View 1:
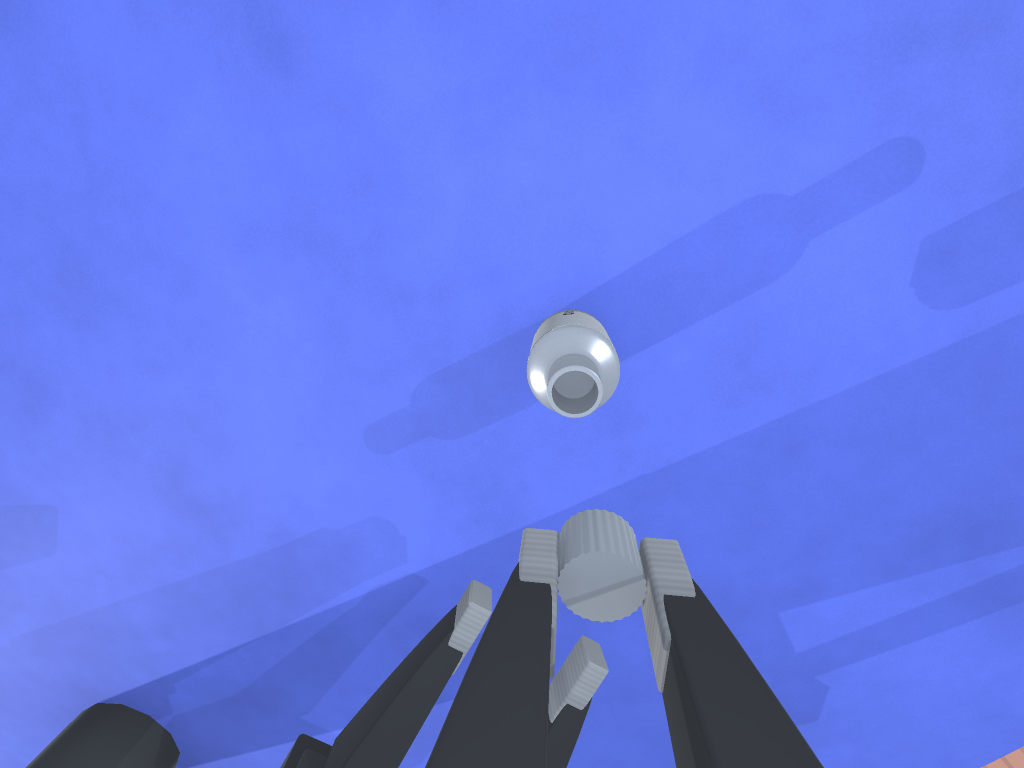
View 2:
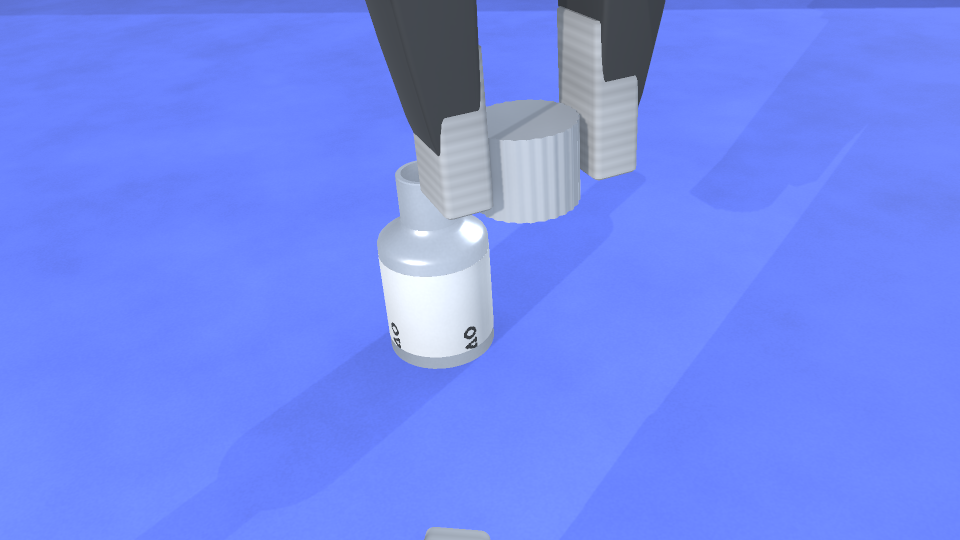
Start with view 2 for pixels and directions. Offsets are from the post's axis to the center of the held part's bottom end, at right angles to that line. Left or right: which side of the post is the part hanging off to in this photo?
right
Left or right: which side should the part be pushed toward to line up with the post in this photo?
left
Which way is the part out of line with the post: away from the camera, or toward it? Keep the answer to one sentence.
It is out of line toward the camera.
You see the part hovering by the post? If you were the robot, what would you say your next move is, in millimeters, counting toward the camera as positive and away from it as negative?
-36.5 mm
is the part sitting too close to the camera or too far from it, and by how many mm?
too close to the camera, 36.5 mm
